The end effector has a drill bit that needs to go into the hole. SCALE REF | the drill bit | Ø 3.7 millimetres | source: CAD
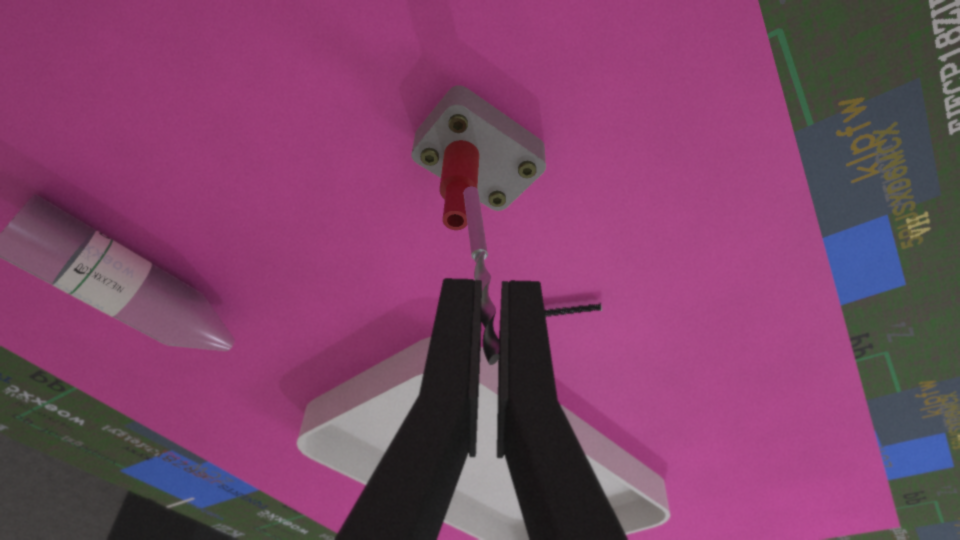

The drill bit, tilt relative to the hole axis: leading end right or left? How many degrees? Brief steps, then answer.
Leading end at (470, 191)
50 mm back along its center line: (493, 353)
If it were straight, that would be at (458, 355)
The difference has a component of 34.1 px right
At about 5.23 px/mm, that's 34.1 / 5.23 = 6.5 mm
Its tail end leans asin(6.5 / 50) = 7° that way, so its leading end points left
Answer: 7 degrees left
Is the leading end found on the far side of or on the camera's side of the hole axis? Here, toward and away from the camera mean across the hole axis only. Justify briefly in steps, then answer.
Leading end at (470, 191), hole at (455, 220)
Gap along the axis ≈ 13.4 mm
Pushed straight in, it lands at (473, 159)
Its miss has a component of 62.3 px towards the camera
Scale that way ≈ 2.87 px/mm
Offset = 62.3 / 2.87 = 21.7 mm
Answer: camera's side
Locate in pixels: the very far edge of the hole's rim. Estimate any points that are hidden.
(454, 227)
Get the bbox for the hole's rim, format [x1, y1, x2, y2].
[446, 214, 463, 227]
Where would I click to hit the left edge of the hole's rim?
(446, 219)
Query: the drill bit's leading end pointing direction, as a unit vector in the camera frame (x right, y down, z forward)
[-0.10, -0.71, 0.70]
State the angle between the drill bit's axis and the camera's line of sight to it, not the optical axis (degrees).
38
